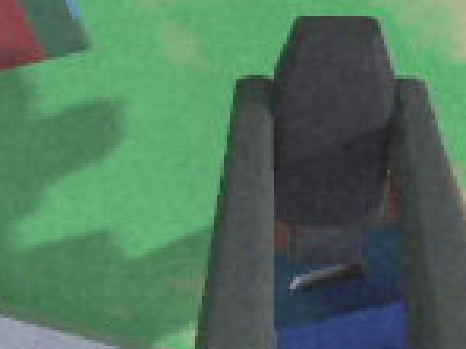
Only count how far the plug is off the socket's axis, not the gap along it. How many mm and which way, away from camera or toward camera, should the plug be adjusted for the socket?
1.2 mm toward the camera.

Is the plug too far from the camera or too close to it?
Too far from the camera, by 1.2 mm.

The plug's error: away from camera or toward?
Away from the camera.

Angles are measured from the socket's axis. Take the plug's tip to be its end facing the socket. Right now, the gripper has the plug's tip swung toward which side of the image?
Left

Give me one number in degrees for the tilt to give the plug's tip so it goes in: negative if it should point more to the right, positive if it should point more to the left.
-20°
